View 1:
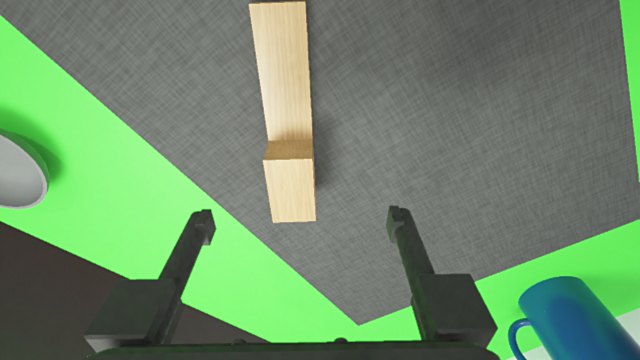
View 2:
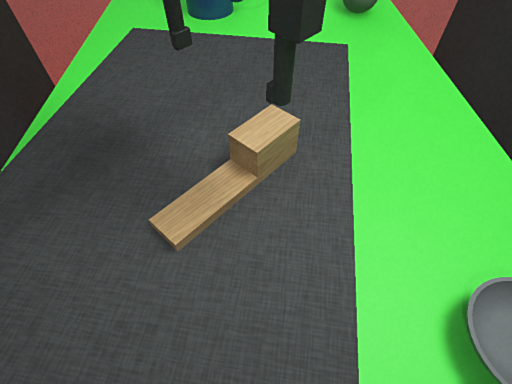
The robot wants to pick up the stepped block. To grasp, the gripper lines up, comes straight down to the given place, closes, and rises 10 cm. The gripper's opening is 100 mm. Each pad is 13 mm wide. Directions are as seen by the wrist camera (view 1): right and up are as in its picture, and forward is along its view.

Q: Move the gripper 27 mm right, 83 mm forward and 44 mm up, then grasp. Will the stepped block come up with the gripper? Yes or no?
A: No

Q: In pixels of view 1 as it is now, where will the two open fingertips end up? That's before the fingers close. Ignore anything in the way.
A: (279, 154) and (396, 153)

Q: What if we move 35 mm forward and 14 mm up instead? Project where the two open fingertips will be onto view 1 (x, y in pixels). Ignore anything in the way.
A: (232, 191) and (376, 189)

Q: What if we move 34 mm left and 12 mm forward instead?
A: (165, 216) and (327, 213)

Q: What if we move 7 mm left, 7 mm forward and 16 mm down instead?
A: (207, 243) and (372, 241)

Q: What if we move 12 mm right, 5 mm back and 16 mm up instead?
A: (233, 190) and (411, 188)
